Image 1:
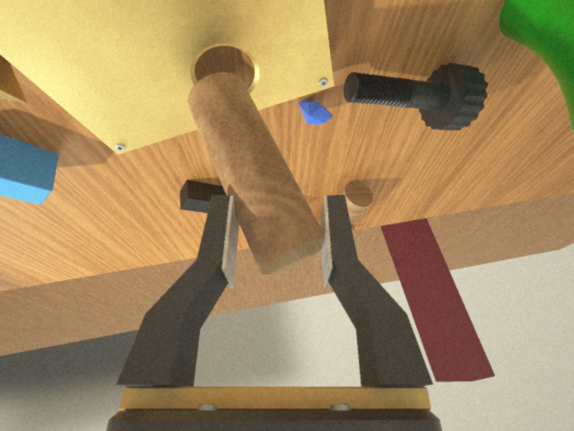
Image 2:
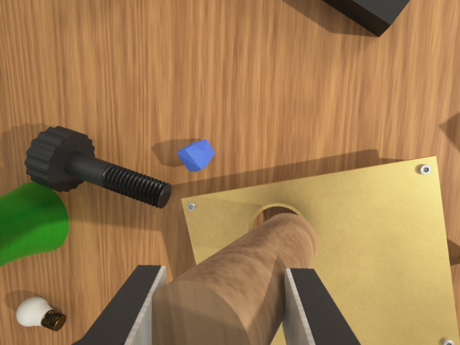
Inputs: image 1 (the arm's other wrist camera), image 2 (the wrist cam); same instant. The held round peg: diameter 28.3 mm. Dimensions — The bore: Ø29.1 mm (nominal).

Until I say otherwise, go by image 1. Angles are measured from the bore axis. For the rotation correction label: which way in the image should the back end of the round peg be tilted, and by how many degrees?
Left, 15°
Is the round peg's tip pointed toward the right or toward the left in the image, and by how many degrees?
Toward the left, 15°
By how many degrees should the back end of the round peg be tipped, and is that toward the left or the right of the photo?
15°, toward the left.
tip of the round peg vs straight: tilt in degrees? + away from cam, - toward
-4°
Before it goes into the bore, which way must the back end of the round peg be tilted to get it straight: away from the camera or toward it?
The back end must be tilted 4° toward the camera.
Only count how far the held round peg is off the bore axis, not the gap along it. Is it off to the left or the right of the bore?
left
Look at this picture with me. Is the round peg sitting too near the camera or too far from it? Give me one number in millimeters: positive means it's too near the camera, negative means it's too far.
-1.5 mm
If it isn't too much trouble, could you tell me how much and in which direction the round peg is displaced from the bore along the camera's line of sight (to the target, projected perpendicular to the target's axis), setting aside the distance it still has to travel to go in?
1.5 mm away from the camera
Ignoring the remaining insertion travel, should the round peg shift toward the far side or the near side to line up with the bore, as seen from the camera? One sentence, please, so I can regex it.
It should shift toward the near side.
